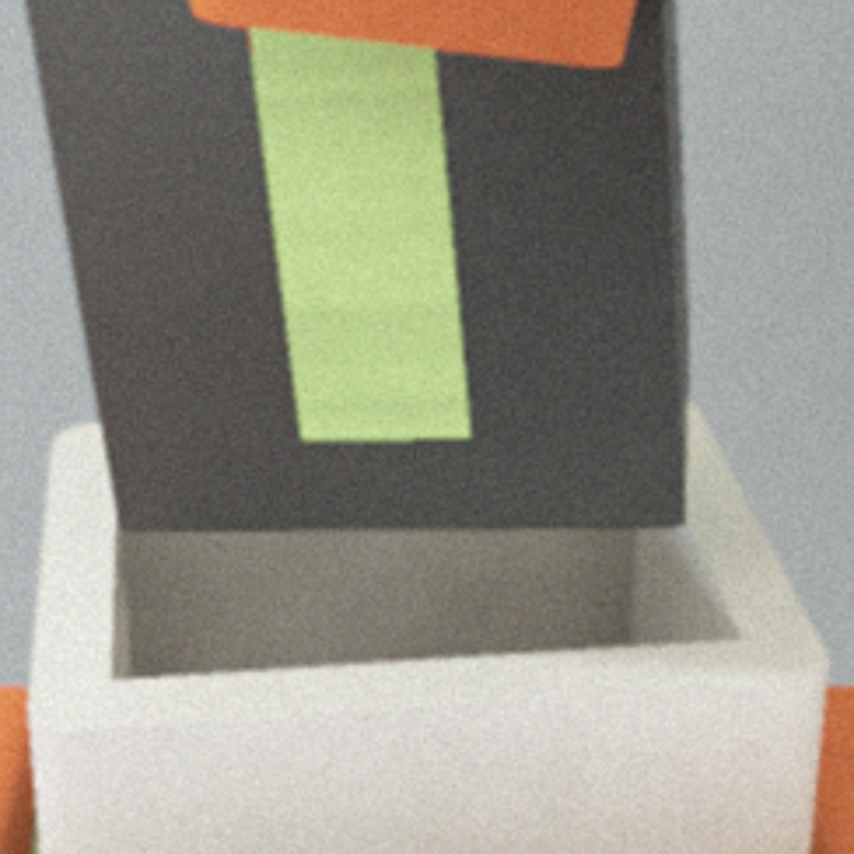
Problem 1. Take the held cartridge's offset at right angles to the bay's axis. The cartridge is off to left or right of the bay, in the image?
Right
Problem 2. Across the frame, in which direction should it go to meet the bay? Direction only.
left
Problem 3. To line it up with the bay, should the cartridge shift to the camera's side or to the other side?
the camera's side
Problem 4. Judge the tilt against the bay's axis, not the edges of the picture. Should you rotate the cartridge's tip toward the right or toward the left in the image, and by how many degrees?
Toward the left, 5°
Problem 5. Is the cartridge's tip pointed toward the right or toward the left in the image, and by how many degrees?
Toward the right, 5°
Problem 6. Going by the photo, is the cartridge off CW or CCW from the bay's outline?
It's off 14° CW.
